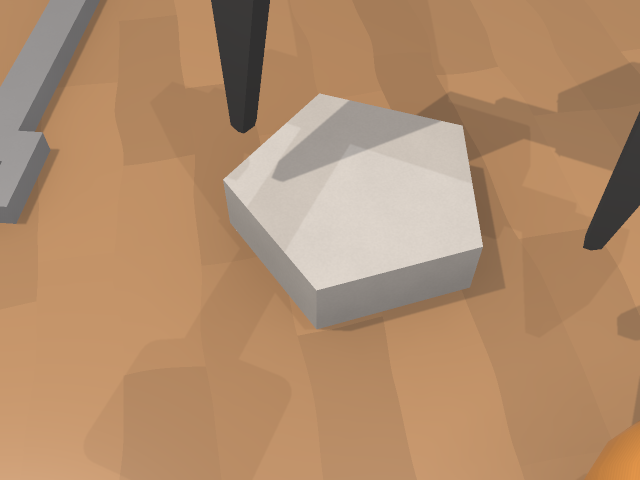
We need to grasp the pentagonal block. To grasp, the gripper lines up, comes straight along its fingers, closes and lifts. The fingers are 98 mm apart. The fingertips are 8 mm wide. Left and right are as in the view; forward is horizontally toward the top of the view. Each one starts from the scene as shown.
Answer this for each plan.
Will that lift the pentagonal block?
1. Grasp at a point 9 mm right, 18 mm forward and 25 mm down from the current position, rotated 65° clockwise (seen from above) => Yes.
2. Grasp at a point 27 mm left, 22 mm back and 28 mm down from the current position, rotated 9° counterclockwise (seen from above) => No.
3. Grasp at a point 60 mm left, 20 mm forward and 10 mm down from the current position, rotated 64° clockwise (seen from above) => No.
